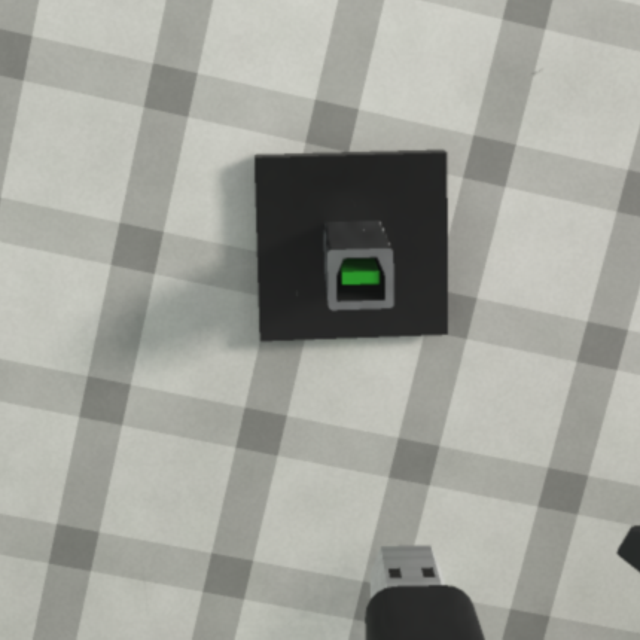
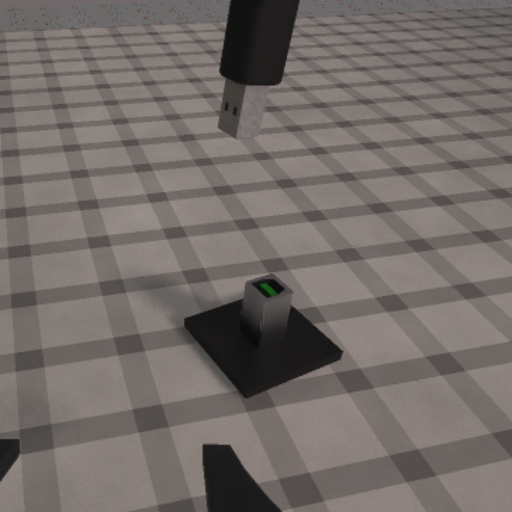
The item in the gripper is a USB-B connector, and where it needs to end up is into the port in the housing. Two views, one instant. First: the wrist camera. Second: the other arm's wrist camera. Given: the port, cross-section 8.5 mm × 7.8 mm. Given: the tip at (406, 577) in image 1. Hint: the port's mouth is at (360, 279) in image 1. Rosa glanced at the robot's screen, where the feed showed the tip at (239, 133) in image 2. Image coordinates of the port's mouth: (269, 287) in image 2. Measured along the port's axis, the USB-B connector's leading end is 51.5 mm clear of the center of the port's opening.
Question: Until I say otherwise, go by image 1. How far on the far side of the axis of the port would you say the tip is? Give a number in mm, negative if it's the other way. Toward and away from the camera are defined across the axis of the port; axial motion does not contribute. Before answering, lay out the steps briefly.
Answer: Image 1: tip at (406, 577), port at (360, 279)
Image 2: tip at (239, 133), port at (269, 287)
Let g be the gap along the axis, d the offset away from image 1's camera, and s the offset to the right in image 1
s ≈ -2.8 mm
In image 1 it looks 33.0 mm out along the axis: 0.32 g + 0.95 d + 0.03 s = 33.0
In image 2 it looks 34.8 mm out along the axis: 0.81 g - 0.46 d - 0.36 s = 34.8
Solving: g = 51.6 mm, d = 17.4 mm
Final answer: 17.4

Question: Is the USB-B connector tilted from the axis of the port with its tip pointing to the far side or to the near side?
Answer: Far side
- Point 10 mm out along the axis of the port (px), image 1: (365, 299)
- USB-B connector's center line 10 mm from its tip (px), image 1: (417, 634)
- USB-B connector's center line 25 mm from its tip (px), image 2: (262, 12)
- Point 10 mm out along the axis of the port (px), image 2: (273, 260)
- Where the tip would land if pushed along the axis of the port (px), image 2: (222, 304)
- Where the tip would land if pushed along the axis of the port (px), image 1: (365, 375)

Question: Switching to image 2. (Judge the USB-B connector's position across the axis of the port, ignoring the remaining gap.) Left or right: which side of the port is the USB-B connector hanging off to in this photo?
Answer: left

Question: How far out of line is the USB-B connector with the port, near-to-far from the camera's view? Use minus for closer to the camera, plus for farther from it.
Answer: -11.4 mm

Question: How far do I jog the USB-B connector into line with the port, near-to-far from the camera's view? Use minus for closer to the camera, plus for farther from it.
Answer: +11.4 mm
